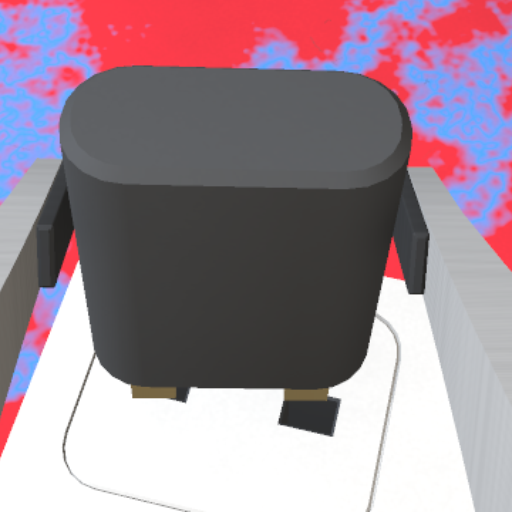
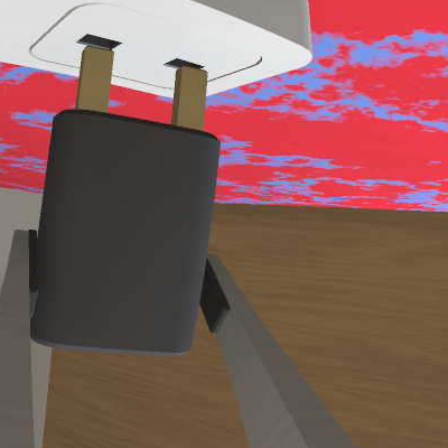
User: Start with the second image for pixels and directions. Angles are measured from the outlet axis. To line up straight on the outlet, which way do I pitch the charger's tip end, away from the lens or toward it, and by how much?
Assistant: Away from the lens, 2°

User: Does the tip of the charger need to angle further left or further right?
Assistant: Further left

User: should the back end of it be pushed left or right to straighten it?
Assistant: right

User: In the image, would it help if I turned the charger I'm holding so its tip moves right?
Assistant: No

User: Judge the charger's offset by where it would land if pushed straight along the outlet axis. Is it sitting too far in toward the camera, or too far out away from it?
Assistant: Too far out away from it

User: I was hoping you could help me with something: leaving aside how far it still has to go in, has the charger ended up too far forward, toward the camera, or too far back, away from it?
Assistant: back

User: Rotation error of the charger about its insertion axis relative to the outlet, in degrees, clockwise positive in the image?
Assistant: -14

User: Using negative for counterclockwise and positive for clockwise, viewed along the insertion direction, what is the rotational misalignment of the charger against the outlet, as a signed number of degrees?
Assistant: -14°

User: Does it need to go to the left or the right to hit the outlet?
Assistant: left

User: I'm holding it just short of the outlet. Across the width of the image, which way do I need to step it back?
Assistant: To the left.

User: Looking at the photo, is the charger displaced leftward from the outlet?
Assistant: No
